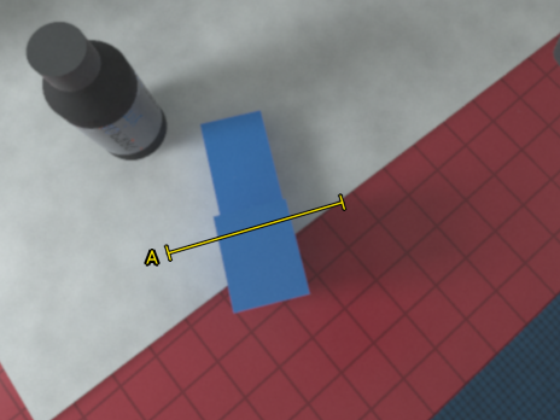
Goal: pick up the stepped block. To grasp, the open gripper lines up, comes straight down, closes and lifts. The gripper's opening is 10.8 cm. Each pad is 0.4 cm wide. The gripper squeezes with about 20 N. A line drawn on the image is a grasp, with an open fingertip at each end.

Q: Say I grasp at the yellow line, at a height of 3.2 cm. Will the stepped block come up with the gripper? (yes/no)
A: yes
